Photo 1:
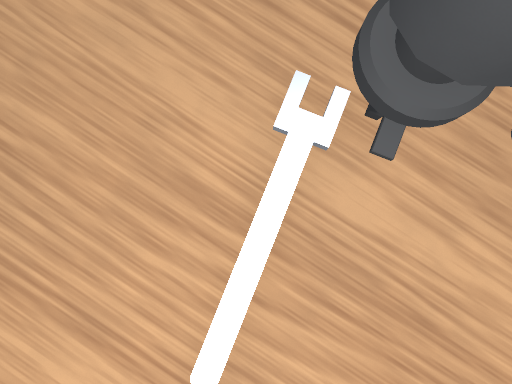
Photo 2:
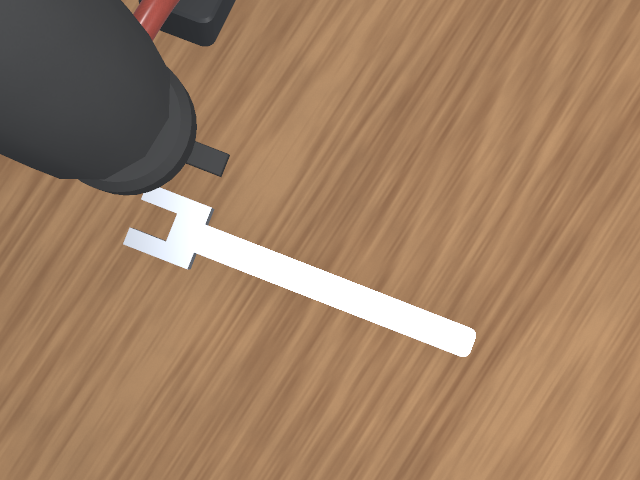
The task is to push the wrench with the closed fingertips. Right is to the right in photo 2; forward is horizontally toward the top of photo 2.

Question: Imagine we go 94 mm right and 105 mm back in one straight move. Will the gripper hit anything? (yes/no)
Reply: yes
